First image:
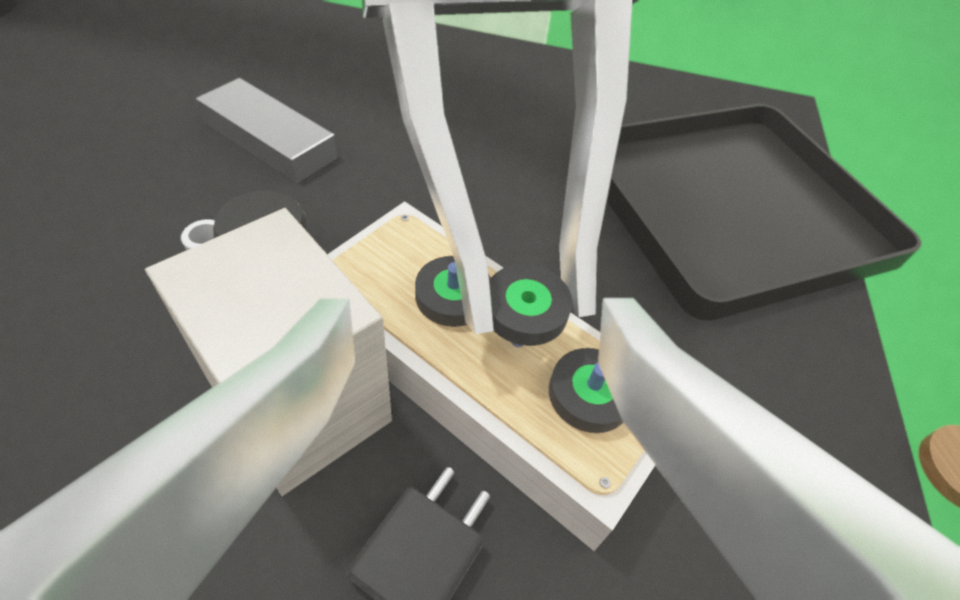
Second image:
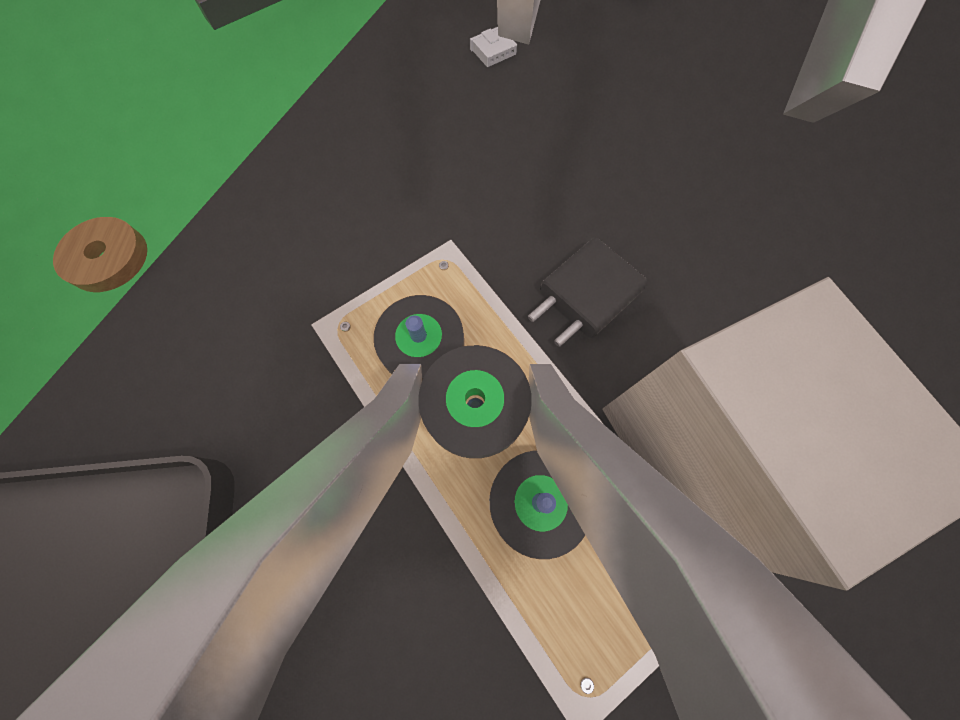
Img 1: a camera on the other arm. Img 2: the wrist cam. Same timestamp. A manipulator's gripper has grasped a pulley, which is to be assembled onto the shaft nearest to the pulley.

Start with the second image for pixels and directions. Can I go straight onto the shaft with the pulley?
Yes. It's lined up and straight, so guide it straight on.
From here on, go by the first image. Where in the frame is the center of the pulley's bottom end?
[525, 311]
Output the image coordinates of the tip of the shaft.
[524, 313]
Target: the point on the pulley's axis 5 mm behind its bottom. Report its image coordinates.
[527, 304]
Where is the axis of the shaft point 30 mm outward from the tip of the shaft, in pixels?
[535, 269]
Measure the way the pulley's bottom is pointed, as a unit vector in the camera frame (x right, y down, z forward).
[-0.09, 0.62, 0.78]
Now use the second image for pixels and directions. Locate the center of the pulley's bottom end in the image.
[475, 404]
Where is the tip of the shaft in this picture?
[475, 405]
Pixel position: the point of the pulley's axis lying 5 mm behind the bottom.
[475, 401]
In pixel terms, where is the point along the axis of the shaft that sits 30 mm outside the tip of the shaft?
[474, 383]
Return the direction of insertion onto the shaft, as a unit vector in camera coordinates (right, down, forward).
[0.00, 0.32, 0.95]
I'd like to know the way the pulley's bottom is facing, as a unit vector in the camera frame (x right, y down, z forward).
[0.00, 0.32, 0.95]
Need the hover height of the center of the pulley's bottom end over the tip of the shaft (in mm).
1.8
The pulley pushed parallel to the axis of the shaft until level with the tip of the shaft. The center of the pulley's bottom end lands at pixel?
[475, 405]
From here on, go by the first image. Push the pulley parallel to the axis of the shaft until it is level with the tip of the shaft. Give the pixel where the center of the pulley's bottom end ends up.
[524, 313]
